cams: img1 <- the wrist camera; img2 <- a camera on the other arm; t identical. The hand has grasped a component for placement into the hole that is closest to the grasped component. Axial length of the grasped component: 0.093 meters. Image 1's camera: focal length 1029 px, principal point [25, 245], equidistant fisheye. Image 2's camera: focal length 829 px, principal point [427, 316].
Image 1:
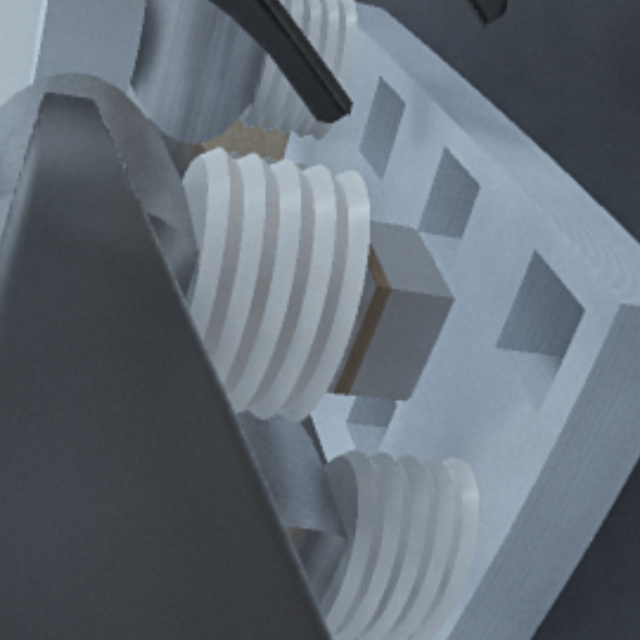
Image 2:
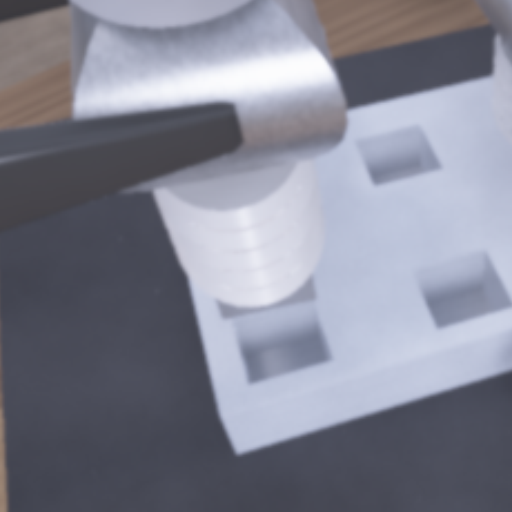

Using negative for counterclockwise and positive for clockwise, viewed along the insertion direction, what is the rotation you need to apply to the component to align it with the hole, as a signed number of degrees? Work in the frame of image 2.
-4.2°
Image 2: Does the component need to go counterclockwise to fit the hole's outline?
Yes
